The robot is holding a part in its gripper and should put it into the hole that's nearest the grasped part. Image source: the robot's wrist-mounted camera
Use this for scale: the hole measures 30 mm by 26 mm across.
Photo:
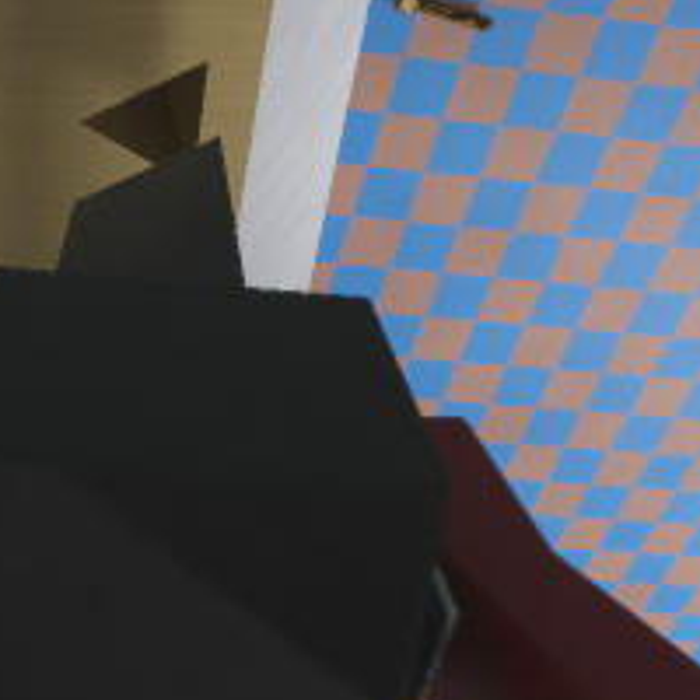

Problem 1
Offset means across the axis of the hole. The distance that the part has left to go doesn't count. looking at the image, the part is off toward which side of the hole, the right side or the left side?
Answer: the left side

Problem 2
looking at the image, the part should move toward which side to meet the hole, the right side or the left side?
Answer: the right side

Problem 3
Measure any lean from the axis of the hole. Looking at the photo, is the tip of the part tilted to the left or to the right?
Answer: To the right.

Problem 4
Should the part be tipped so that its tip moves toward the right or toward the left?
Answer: Its tip should move toward the left.

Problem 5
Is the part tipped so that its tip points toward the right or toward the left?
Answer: Its tip points toward the right.

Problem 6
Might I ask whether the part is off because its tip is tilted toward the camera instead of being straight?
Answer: No

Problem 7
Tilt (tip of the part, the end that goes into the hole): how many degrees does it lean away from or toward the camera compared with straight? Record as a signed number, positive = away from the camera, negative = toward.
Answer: 14°

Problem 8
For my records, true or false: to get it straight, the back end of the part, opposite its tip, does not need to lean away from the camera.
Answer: False
